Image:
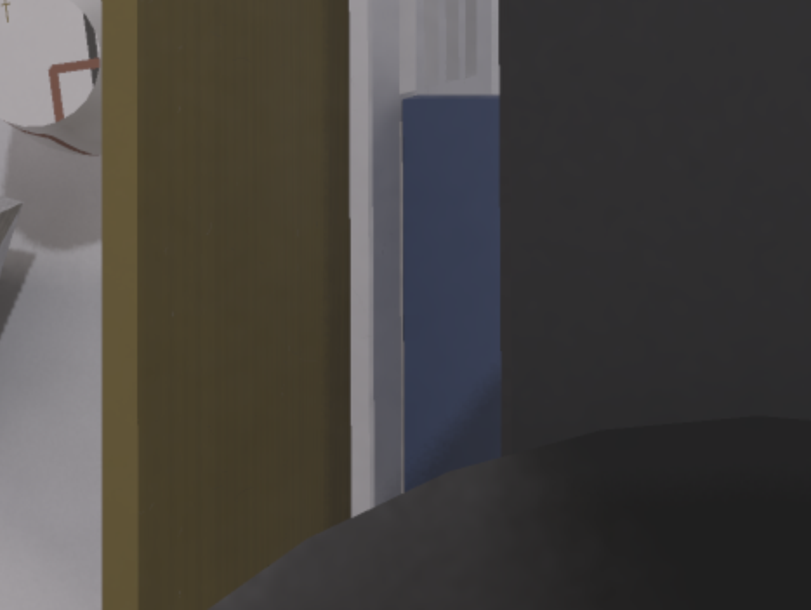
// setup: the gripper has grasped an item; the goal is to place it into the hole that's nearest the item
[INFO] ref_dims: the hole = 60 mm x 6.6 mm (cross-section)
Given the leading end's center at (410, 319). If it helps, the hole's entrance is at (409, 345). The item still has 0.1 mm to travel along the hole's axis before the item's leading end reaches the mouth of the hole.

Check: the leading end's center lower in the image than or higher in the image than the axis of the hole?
Higher

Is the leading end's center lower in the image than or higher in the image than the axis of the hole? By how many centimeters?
0.3 cm higher

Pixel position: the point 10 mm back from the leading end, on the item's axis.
(485, 319)

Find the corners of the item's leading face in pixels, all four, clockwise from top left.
(401, 98), (416, 94), (418, 533), (403, 555)

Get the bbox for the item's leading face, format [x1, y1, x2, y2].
[401, 94, 418, 555]

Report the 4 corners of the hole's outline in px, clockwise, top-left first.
(399, 121), (416, 116), (418, 559), (402, 585)

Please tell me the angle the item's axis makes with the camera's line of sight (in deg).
72

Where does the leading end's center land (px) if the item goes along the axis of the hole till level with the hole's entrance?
(409, 319)

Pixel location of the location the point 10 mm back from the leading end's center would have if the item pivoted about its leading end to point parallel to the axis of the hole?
(485, 319)
